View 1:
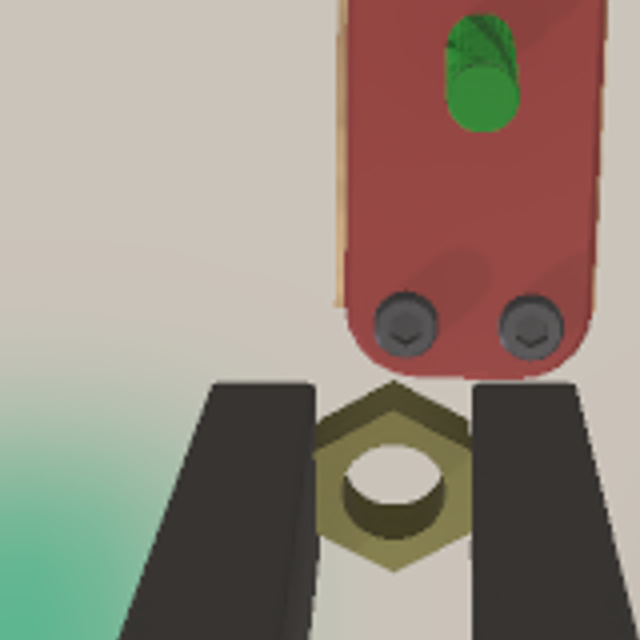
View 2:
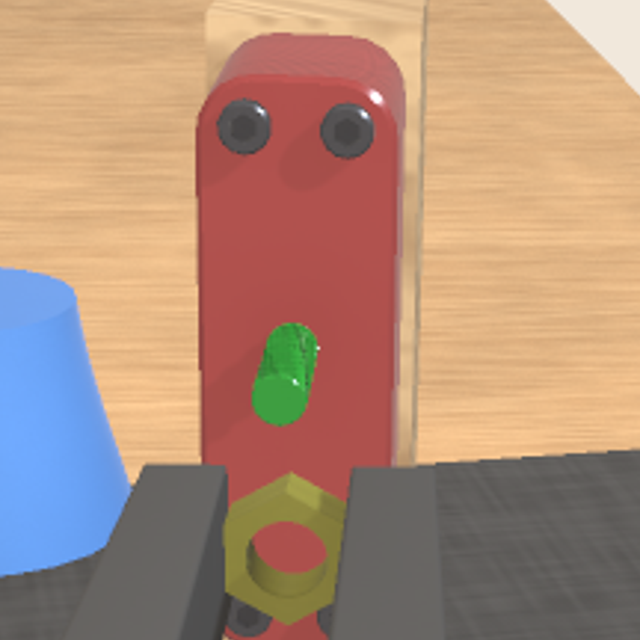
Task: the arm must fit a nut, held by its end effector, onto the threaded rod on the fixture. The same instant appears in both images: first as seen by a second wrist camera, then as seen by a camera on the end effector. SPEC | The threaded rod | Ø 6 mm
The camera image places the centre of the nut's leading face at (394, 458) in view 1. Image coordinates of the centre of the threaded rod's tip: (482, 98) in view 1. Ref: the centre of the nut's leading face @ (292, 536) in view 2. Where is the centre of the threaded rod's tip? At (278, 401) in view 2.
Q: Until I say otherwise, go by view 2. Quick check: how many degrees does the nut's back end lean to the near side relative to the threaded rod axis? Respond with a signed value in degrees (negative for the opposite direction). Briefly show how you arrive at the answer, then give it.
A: If it were straight, the nut would be seen about 24° from end-on
It's seen about 22° from end-on
Its back end leans 24 - 22 = 2° to the near side, so its leading end points to the far side
Answer: +2
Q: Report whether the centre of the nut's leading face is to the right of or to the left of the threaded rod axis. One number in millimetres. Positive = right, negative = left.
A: +4.0
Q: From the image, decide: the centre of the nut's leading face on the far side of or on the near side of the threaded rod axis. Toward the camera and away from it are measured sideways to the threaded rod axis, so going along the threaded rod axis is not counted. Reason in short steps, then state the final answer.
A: View 2: leading end at (292, 536), threaded rod at (278, 401)
View 1: leading end at (394, 458), threaded rod at (482, 98)
Let g be the gap along the axis, d the offset away from view 2's camera, and s the offset to the right in view 2
s ≈ 4.0 mm
In view 2 it looks 10.2 mm out along the axis: 0.36 g + 0.93 d - 0.02 s = 10.2
In view 1 it looks 22.3 mm out along the axis: 0.25 g - 0.93 d - 0.27 s = 22.3
Solving: g = 55.2 mm, d = -10.3 mm
Answer: near side
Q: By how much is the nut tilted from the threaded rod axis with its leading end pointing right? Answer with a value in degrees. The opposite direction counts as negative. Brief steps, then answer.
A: Leading end at (292, 536)
10 mm back along its center line: (280, 584)
If it were straight, that would be at (281, 589)
The difference has a component of 2.6 px left
At about 13.28 px/mm, that's 2.6 / 13.28 = 0.2 mm
Its back end leans asin(0.2 / 10) = 1° that way, so its leading end points right
Answer: +1
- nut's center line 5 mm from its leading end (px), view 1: (393, 492)
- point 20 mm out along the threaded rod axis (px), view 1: (485, 167)
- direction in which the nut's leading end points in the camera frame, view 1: [-0.01, -0.43, 0.90]
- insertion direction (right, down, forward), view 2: [-0.01, -0.41, 0.91]
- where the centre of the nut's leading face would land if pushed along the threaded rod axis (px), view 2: (336, 320)
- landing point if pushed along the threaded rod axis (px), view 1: (406, 206)
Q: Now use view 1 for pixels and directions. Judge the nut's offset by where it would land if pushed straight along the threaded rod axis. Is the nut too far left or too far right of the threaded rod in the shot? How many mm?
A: Left, 6.1 mm
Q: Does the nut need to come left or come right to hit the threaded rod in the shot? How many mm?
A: Right, 6.1 mm
